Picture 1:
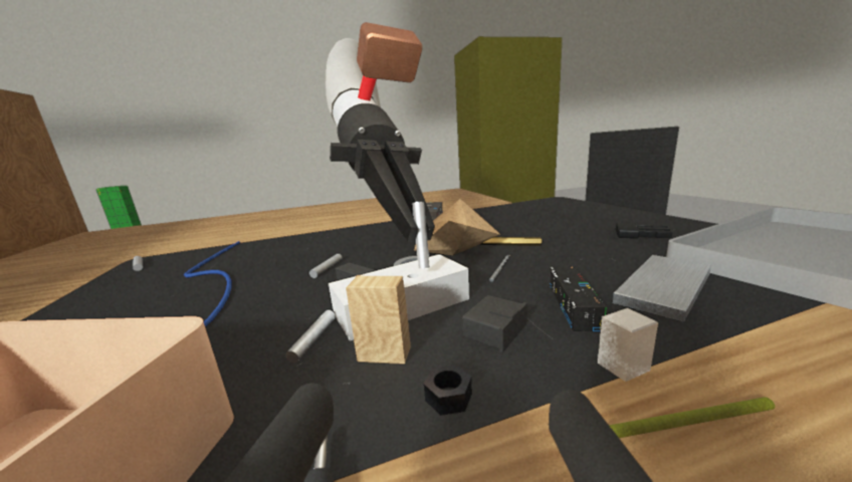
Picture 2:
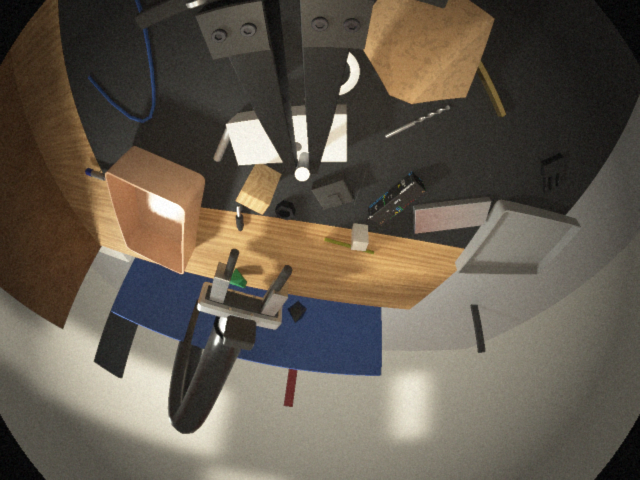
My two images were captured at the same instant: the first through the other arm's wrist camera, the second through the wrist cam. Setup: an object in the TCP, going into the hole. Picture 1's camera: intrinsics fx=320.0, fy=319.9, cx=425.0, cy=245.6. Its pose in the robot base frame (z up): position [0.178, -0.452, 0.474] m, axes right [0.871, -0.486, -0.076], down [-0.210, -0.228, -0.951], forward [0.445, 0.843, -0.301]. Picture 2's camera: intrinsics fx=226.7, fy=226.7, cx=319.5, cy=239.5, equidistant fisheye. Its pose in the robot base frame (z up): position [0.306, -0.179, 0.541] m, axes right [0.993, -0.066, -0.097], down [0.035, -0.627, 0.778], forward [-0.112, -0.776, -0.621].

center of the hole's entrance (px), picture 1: (412,275)
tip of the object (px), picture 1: (424,268)
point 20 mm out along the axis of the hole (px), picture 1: (410,249)
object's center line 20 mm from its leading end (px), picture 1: (421,239)
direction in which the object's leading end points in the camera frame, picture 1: [0.09, 1.00, -0.03]
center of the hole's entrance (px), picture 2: (296,146)
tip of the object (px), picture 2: (304,157)
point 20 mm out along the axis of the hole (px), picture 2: (291,159)
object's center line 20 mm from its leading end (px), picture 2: (303,163)
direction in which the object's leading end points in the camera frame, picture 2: [-0.03, -0.55, 0.83]
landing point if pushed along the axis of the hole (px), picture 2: (305,153)
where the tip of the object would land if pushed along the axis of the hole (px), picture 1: (424,276)
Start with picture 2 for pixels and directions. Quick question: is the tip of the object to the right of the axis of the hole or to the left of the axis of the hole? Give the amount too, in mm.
8 mm right
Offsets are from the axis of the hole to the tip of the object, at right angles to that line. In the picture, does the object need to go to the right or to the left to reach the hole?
It needs to go to the left.
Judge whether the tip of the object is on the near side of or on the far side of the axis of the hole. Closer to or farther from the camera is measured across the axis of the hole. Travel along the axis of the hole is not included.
far side
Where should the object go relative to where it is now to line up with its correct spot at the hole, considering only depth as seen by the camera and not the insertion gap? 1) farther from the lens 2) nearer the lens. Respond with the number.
2
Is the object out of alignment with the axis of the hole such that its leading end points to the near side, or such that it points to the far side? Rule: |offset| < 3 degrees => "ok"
far side
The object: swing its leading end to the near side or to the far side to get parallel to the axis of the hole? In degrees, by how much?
19 degrees to the near side
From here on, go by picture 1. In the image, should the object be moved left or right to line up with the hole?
Left
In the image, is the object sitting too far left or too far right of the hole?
Right
